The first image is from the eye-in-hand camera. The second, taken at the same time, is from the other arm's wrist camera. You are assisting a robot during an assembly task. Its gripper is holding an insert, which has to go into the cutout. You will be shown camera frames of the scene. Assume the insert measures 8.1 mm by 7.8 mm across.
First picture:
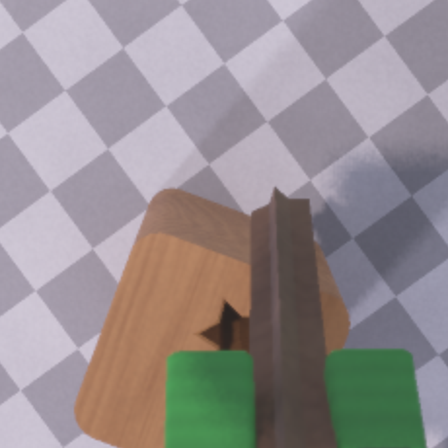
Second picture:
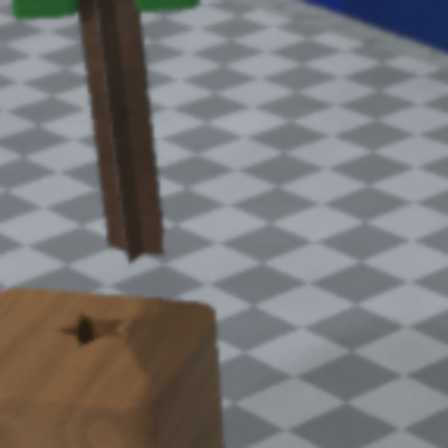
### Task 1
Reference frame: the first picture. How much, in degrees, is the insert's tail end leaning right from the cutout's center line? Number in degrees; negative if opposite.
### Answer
-2
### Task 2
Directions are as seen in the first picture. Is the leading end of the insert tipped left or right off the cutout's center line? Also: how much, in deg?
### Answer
right, 2°
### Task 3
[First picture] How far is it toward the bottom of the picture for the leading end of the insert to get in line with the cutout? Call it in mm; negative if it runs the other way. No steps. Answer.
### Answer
+17.7
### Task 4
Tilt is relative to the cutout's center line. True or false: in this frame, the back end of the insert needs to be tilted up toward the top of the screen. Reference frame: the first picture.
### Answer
True
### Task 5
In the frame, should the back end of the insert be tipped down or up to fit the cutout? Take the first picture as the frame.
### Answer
up
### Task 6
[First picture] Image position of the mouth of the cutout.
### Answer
(235, 335)
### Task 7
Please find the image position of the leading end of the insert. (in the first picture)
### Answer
(282, 213)
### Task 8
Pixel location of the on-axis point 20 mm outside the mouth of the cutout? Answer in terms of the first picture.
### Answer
(237, 384)
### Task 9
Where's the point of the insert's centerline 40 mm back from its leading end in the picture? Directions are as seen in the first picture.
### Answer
(291, 384)
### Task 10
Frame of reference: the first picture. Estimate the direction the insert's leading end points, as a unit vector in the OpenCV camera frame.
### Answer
[0.05, -0.28, 0.96]
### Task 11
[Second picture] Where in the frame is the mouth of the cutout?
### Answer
(94, 327)
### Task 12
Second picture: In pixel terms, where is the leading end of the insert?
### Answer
(139, 245)
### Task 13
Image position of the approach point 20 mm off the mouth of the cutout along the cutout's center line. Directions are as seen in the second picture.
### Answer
(82, 186)
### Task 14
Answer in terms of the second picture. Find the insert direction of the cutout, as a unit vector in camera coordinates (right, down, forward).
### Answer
[0.04, 0.93, 0.36]
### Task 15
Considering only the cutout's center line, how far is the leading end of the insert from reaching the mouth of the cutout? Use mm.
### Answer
3.5 mm
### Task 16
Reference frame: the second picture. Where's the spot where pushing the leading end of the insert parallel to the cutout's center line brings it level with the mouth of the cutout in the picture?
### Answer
(141, 268)
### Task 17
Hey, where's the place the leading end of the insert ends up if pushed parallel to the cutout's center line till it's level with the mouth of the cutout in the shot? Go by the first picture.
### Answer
(281, 209)
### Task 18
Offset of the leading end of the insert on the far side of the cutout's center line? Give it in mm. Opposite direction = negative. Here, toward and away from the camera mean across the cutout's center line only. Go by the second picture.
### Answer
+17.6
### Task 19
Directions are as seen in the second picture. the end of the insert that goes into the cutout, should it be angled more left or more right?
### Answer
left
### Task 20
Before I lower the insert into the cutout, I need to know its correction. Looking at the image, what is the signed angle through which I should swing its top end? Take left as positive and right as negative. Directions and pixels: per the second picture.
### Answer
-2°
